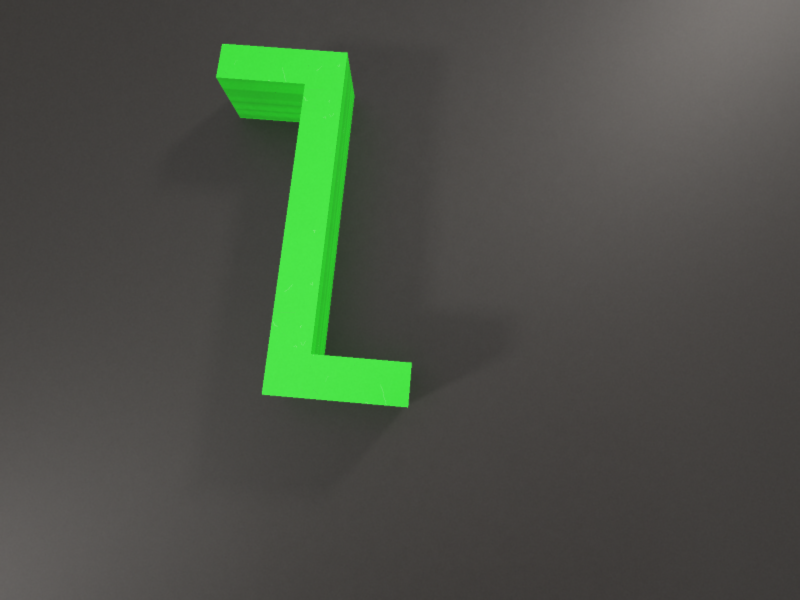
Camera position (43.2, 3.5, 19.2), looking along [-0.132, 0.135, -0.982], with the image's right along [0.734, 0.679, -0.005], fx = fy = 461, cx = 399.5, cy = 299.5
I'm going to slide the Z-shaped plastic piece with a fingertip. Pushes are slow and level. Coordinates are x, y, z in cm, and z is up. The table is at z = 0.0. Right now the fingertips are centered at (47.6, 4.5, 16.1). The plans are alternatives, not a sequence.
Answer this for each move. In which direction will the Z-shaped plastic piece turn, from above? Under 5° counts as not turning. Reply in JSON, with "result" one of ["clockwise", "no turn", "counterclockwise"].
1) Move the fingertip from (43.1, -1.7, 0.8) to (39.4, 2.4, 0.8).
{"result": "no turn"}
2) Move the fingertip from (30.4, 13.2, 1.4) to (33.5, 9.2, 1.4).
{"result": "no turn"}
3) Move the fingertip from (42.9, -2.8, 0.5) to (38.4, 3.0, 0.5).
{"result": "no turn"}
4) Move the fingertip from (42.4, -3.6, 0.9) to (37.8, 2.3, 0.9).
{"result": "no turn"}
